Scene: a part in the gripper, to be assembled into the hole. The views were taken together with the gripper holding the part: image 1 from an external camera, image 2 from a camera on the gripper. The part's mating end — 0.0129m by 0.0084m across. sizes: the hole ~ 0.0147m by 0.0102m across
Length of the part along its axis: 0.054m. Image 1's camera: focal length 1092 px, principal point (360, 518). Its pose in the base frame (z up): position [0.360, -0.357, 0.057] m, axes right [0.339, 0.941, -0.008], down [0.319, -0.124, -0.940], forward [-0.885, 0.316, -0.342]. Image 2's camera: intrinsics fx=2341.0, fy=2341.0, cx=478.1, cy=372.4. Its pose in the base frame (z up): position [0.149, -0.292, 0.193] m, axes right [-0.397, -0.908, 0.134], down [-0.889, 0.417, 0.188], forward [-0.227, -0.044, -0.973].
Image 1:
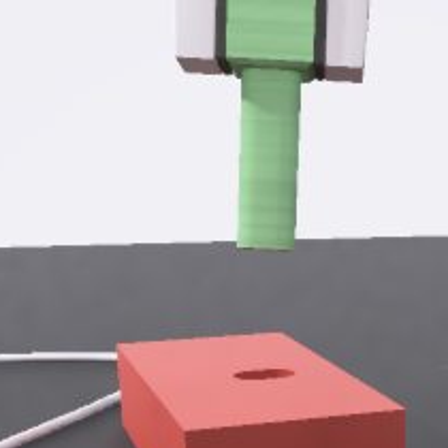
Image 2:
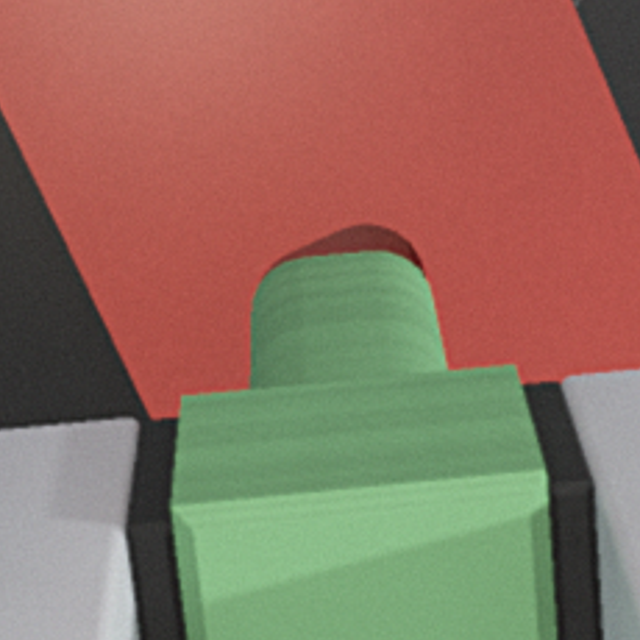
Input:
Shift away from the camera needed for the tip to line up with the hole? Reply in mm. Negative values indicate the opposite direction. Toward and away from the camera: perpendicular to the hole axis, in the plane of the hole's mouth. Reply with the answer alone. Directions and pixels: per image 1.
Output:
+3.9
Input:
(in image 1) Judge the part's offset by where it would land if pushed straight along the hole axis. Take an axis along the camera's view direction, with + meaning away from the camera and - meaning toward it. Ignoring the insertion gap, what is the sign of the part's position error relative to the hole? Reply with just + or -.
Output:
-
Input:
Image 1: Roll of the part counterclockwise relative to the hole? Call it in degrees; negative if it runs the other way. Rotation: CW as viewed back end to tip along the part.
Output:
-19
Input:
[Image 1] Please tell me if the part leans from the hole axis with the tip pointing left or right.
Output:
left
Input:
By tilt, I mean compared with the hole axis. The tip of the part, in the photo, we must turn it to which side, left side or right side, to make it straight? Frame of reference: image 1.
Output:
right
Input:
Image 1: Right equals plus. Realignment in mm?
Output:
-1.5 mm
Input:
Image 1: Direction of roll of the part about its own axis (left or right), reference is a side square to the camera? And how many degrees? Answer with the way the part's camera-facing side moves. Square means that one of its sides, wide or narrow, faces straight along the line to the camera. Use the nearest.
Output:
left, 4°
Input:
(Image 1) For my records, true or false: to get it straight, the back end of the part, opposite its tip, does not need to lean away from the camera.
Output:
True
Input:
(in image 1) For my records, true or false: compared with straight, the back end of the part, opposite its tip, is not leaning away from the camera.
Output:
False
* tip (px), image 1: (266, 249)
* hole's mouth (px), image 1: (264, 374)
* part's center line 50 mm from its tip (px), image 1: (273, 9)
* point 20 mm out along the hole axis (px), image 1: (260, 288)
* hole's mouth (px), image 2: (340, 296)
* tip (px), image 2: (342, 310)
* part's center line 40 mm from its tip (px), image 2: (364, 547)
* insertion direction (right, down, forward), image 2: [-0.13, -0.19, 0.97]
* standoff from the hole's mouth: 29.0 mm
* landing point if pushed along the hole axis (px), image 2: (315, 253)
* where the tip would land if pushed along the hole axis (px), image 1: (270, 377)
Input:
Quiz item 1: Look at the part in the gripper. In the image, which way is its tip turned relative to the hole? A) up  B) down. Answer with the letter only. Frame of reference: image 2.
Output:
A
